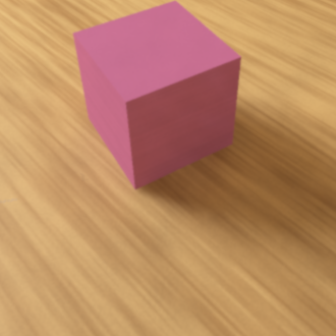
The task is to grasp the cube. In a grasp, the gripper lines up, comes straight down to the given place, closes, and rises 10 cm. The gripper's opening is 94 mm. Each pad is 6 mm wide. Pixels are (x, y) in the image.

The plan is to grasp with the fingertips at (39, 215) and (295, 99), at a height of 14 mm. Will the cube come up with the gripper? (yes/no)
no
